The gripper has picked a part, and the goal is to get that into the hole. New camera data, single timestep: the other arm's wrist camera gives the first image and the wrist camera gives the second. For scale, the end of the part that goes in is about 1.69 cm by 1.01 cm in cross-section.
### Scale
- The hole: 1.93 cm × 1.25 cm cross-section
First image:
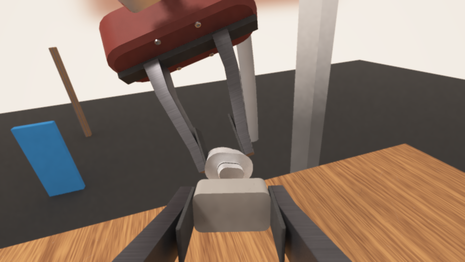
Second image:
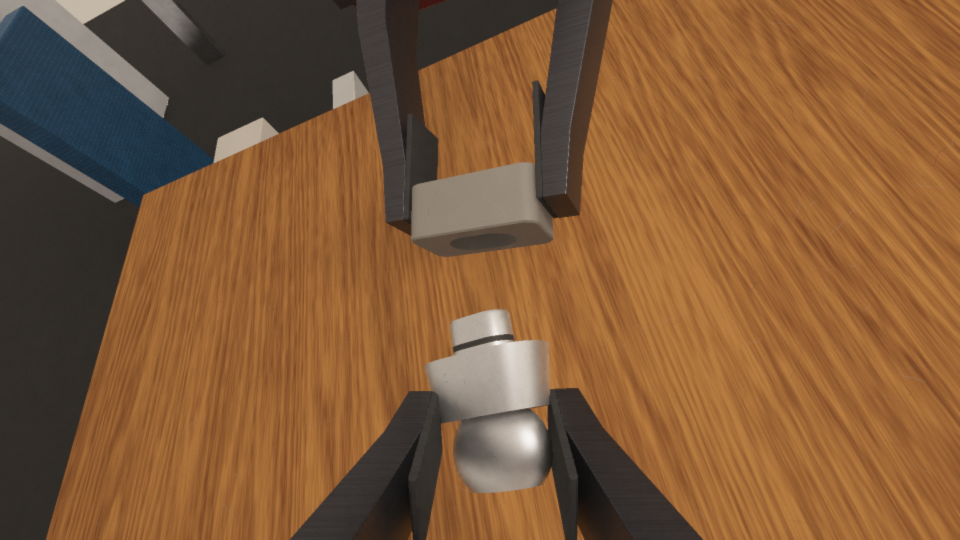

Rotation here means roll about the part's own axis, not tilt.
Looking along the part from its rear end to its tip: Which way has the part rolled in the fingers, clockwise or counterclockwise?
Counterclockwise

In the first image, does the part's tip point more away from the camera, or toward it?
Toward
